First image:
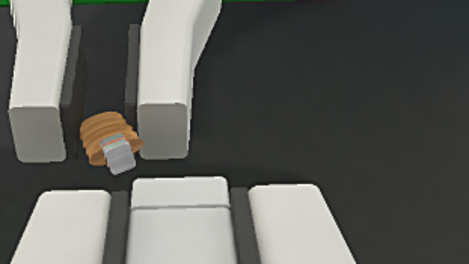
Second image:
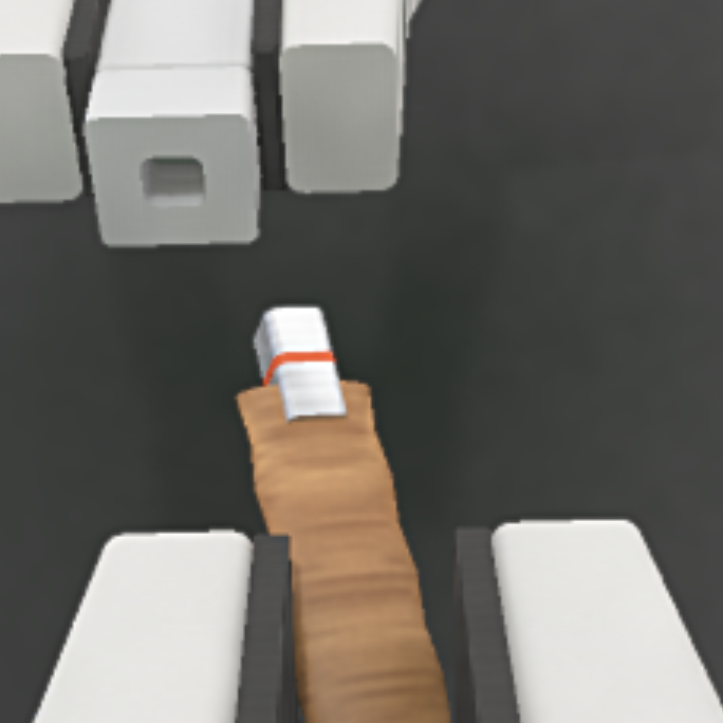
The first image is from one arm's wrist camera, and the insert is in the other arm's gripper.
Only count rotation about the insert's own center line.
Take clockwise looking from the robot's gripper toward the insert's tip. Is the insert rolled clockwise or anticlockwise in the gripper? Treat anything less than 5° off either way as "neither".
Clockwise

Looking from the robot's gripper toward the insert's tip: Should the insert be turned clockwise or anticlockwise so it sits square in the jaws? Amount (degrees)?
Anticlockwise, 17.1°

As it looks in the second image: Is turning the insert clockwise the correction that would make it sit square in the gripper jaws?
No
